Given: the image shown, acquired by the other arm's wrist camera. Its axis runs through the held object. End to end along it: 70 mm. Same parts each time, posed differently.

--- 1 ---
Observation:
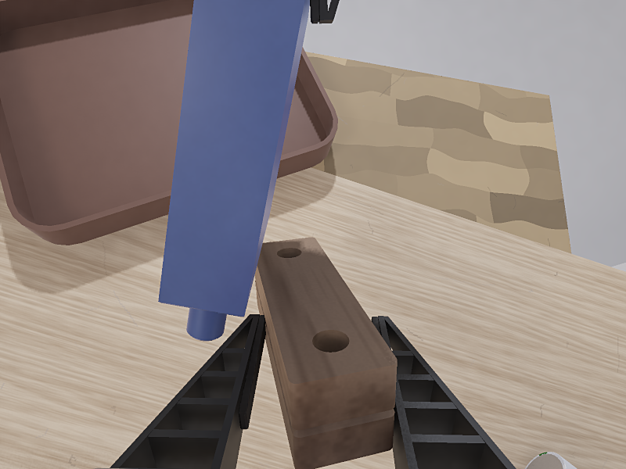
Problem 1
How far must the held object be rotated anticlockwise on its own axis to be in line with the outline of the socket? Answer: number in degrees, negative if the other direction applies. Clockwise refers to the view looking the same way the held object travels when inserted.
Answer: 12

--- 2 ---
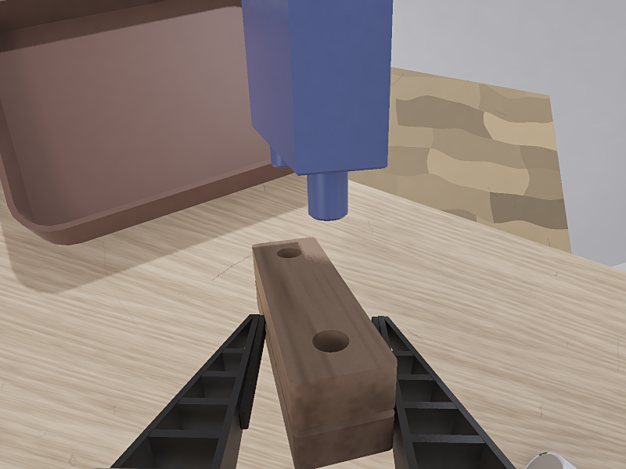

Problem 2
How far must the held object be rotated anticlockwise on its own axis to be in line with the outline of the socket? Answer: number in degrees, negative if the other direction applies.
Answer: 0

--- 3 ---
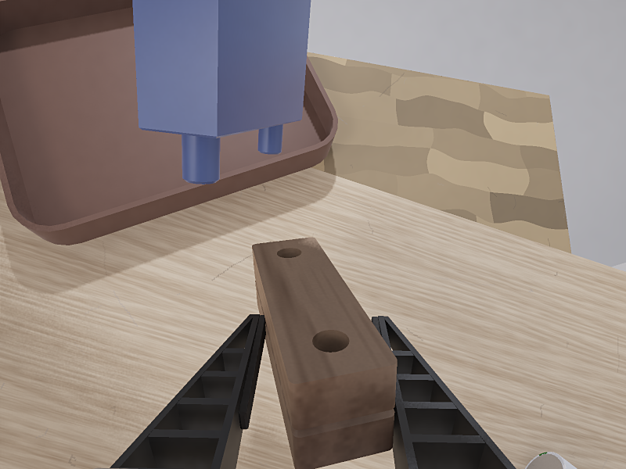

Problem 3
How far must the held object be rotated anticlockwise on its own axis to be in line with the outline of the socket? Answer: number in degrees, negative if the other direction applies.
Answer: 25

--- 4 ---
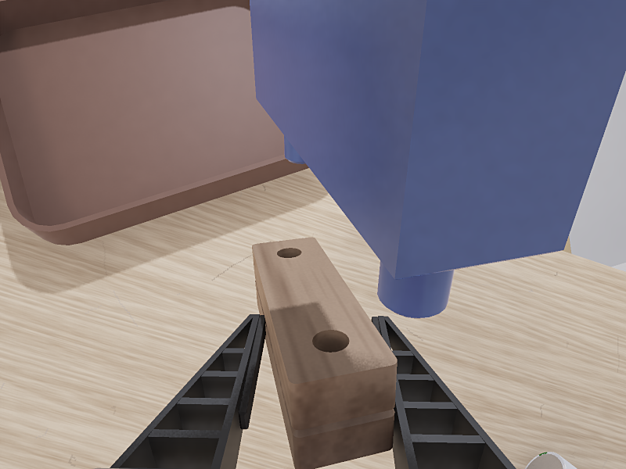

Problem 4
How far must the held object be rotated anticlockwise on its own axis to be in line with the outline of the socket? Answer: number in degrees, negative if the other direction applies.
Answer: -2

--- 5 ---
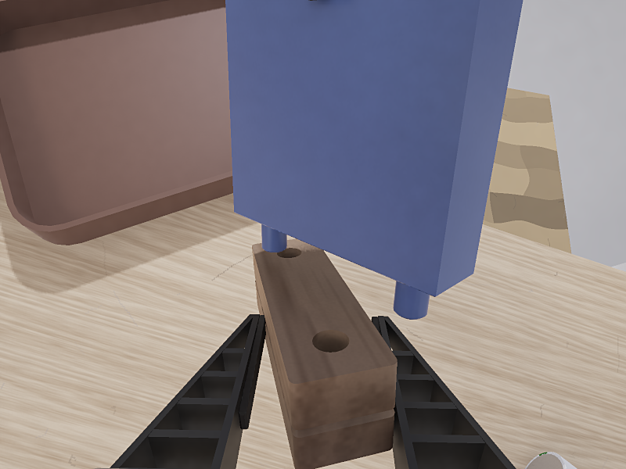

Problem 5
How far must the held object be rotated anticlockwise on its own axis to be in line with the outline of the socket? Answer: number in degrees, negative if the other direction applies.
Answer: -30

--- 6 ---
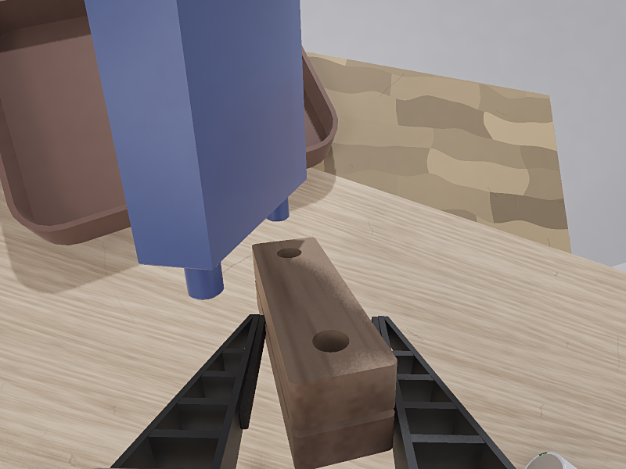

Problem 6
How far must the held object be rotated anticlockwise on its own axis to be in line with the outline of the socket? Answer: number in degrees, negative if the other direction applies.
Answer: 27

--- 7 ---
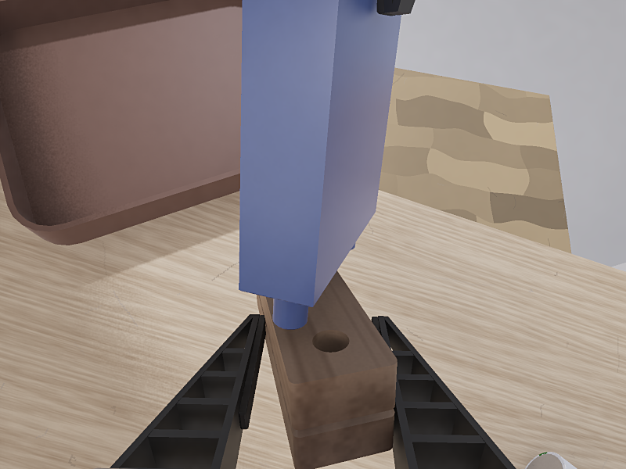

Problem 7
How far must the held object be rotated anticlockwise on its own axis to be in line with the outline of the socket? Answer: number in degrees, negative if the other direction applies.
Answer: 32

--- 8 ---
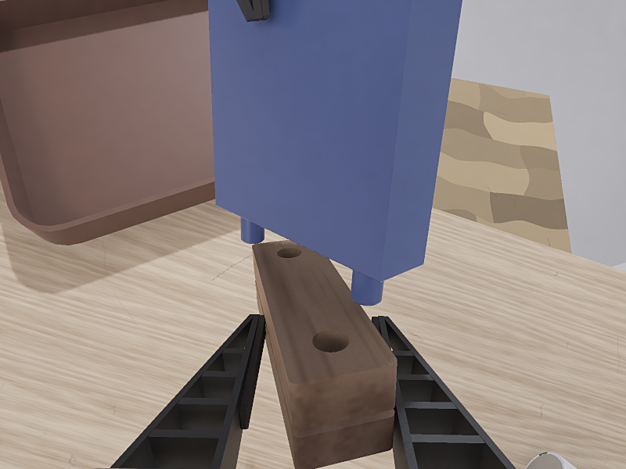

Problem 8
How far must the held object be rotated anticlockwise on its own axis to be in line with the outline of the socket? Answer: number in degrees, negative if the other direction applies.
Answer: -28
